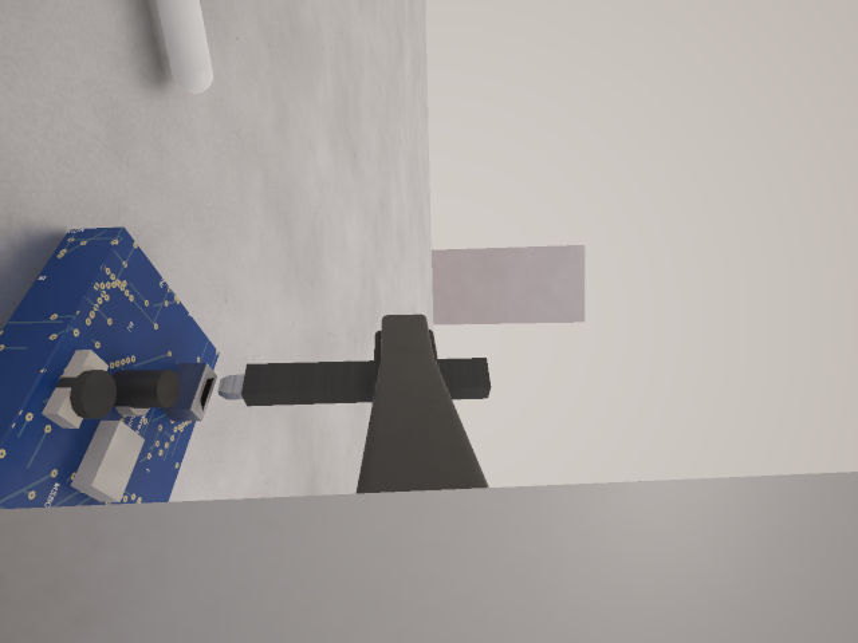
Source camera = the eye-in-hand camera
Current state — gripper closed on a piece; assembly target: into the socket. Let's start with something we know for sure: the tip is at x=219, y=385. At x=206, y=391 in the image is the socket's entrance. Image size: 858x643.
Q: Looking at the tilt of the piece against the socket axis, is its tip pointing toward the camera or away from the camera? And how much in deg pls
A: 10° toward

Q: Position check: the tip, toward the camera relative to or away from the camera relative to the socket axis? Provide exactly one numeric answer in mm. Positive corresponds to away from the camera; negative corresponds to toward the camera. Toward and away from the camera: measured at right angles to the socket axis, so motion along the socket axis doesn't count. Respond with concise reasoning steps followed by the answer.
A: Tip at x=219, y=385, socket at x=206, y=391
Gap along the axis ≈ 0.4 mm
Pushed straight in, it lands at x=218, y=385
Its miss has a component of 11.5 px away from the camera
Scale that way ≈ 2.49 px/mm
Offset = 11.5 / 2.49 = 4.6 mm
=> 4.6
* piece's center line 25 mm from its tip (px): x=338, y=382
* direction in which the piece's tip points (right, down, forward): [-1.00, 0.02, -0.07]
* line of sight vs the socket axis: 61°
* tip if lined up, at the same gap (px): x=207, y=391
